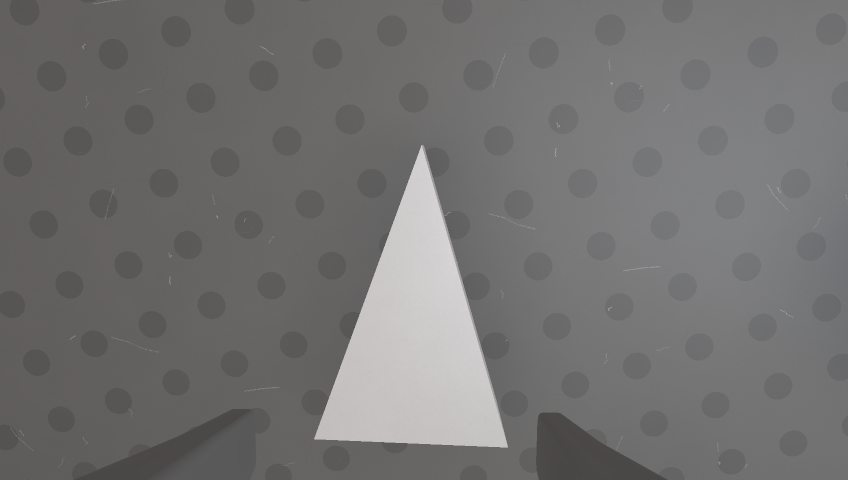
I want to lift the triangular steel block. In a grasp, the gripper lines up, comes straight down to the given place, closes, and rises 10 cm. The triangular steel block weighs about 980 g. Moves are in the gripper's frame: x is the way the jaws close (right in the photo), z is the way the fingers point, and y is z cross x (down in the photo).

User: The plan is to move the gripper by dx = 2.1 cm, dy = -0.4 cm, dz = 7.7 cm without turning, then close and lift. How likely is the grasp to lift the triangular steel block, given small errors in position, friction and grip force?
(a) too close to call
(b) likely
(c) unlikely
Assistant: c

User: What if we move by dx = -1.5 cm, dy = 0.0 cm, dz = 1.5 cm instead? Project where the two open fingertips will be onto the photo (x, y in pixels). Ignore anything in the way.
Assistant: [215, 410] and [469, 413]

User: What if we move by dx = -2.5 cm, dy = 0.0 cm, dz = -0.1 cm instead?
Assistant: [150, 438] and [431, 441]

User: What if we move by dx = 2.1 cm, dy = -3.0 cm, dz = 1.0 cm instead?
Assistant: [349, 303] and [622, 305]

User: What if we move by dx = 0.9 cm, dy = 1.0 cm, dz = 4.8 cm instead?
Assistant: [329, 399] and [540, 402]
